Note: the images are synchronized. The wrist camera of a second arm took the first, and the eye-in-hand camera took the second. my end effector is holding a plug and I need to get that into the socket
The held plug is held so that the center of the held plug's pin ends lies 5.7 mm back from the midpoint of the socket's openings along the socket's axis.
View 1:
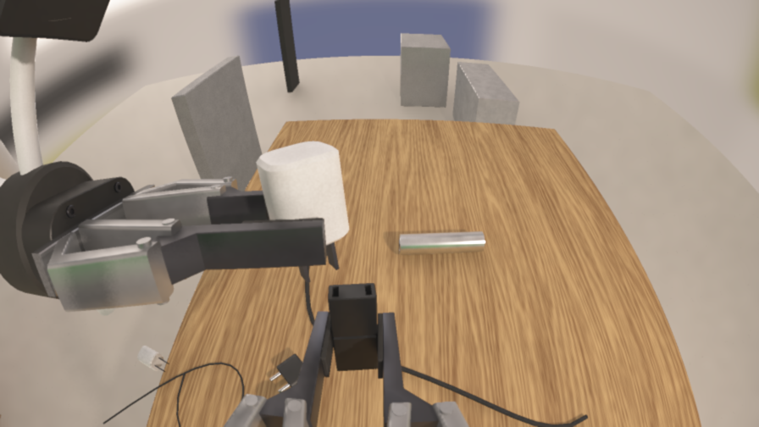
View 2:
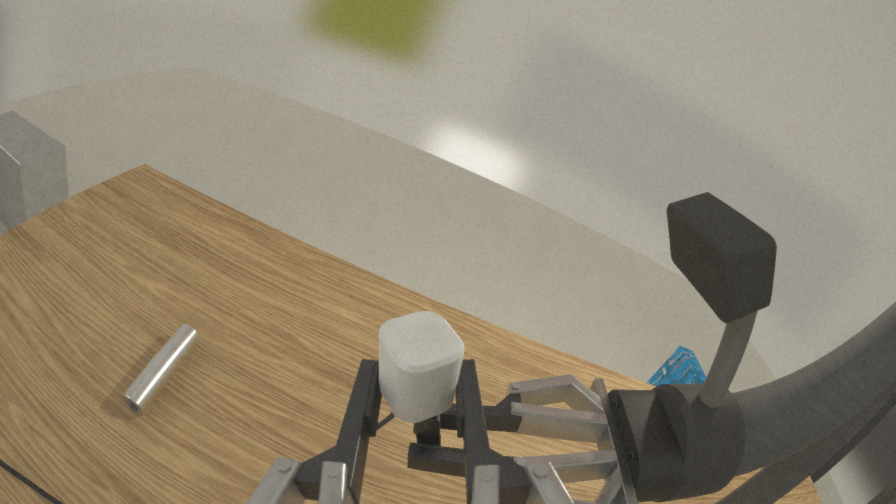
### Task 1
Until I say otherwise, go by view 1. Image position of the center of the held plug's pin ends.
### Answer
x=320, y=272
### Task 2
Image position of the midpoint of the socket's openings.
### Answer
x=351, y=290
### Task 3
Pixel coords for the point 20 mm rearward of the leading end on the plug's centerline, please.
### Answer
x=310, y=229
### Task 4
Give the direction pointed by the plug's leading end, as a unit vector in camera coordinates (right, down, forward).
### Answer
[0.08, 0.88, 0.46]
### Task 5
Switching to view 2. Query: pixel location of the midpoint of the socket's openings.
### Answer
x=427, y=405
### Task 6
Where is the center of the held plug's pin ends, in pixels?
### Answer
x=413, y=419
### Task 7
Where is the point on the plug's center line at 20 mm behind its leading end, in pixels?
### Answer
x=416, y=390
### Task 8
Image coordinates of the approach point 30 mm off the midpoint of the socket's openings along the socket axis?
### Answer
x=423, y=357
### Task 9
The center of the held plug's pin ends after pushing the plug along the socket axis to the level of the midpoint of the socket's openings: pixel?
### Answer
x=414, y=427
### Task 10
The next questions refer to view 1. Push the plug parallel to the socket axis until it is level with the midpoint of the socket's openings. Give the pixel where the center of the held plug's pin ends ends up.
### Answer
x=321, y=285
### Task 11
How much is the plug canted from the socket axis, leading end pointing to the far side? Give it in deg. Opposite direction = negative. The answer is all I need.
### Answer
6.7
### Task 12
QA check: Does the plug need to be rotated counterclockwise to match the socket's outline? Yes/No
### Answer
No
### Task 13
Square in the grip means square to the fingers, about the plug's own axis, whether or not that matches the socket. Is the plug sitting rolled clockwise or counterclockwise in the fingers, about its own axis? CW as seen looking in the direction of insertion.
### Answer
counterclockwise
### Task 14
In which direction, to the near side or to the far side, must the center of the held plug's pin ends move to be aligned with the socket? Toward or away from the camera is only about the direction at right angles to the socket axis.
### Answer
near side
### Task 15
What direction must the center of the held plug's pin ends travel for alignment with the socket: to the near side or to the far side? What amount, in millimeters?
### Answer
near side, 6 mm
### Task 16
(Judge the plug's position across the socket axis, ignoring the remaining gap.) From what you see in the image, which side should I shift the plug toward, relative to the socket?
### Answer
The right
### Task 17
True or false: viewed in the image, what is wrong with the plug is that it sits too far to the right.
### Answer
False
